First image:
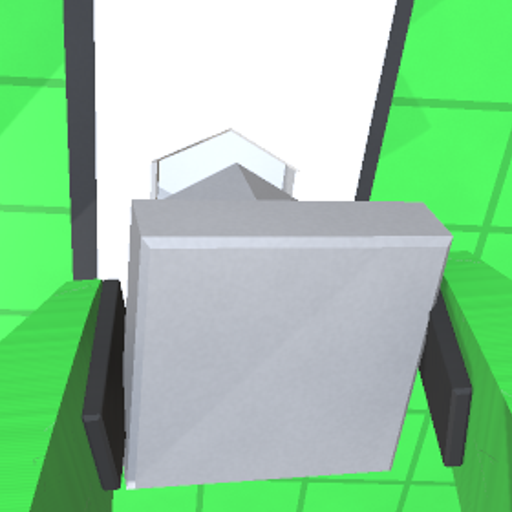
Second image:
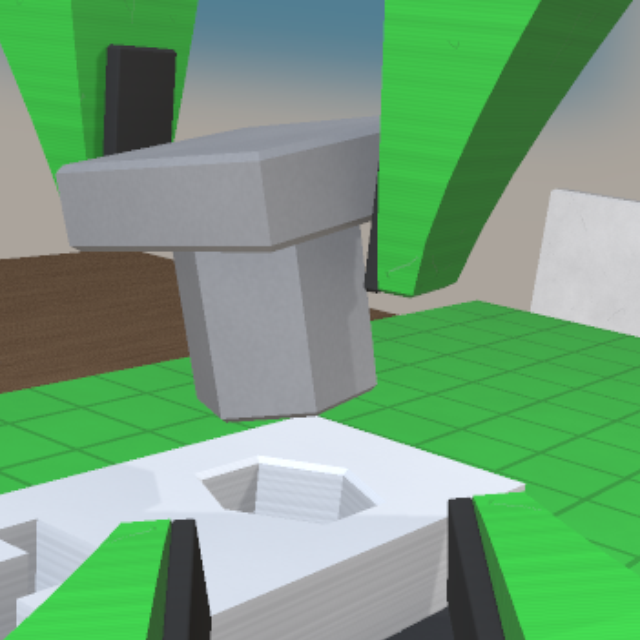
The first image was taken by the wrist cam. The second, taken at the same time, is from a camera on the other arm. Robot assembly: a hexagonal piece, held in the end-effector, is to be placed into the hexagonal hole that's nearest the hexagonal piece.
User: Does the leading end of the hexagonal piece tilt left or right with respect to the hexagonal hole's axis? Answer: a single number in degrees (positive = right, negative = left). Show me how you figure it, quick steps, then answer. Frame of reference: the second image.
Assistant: Leading end at [286, 396]
30 mm back along its center line: [258, 194]
If it were straight, that would be at [306, 193]
The difference has a component of 47.5 px left
At about 7.0 px/mm, that's 47.5 / 7.0 = 6.8 mm
Its rear end leans asin(6.8 / 30) = 13° that way, so its leading end points right
Final answer: 13

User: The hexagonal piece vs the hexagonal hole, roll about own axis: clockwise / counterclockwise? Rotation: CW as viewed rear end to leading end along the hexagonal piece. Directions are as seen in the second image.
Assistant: Clockwise

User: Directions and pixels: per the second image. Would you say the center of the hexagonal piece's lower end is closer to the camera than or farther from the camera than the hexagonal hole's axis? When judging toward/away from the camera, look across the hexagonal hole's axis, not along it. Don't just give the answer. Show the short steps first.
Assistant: The second image: leading end at [286, 396], hexagonal hole at [289, 487]
The first image: leading end at [226, 238], hexagonal hole at [223, 203]
Let g be the gap along the axis, d the offset away from the second image's camera, and s the offset to the right in the second image
s ≈ -2.0 mm
In the second image it looks 13.7 mm out along the axis: 0.94 g + 0.34 d = 13.7
In the first image it looks 0.4 mm across the axis (right is positive): 0.53 d - 0.85 s = 0.4
Solving: g = 15.5 mm, d = -2.5 mm
Final answer: Closer

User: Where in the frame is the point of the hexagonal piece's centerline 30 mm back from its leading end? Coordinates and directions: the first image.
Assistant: [269, 339]

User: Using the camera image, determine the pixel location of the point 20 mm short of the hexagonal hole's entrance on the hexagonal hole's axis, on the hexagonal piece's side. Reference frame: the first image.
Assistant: [224, 270]

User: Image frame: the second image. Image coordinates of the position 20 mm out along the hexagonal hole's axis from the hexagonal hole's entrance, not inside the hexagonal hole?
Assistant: [302, 365]

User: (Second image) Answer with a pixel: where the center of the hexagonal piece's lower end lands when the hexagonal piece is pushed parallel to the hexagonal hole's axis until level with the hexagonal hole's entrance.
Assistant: [276, 491]

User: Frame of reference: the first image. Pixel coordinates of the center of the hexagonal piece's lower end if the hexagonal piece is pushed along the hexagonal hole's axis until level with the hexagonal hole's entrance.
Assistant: [225, 188]

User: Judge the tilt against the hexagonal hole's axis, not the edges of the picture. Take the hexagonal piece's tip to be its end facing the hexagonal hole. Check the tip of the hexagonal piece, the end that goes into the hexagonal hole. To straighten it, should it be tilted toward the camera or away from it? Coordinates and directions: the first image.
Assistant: Toward the camera
